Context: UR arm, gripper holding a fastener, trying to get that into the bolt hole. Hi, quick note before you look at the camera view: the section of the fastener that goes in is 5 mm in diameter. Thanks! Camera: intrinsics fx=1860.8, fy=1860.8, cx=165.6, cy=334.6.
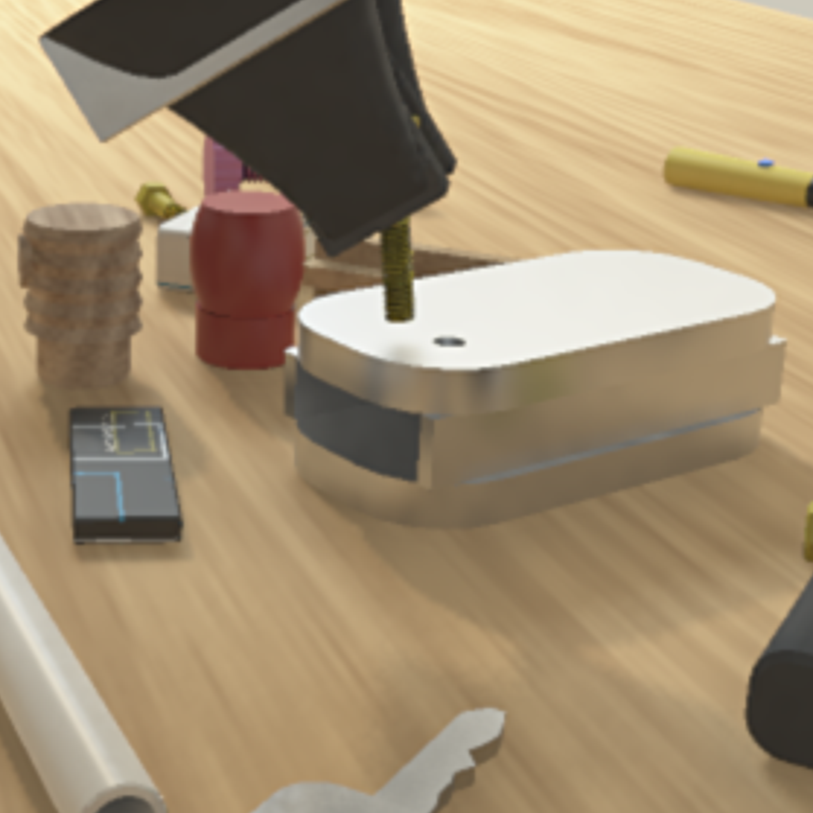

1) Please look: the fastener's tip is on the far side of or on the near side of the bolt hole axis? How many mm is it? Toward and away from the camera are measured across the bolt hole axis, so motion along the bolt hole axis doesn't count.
Far side, 0.2 mm

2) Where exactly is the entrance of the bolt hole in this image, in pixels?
(449, 341)

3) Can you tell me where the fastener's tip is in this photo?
(400, 319)

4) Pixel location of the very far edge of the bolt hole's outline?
(449, 336)

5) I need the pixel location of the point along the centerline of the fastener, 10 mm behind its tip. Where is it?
(396, 256)

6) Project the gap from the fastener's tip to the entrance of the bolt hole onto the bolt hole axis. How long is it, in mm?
3.2 mm

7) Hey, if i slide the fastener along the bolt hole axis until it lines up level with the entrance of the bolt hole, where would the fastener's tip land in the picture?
(399, 338)

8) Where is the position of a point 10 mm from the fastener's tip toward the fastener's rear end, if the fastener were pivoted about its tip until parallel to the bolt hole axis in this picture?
(403, 255)
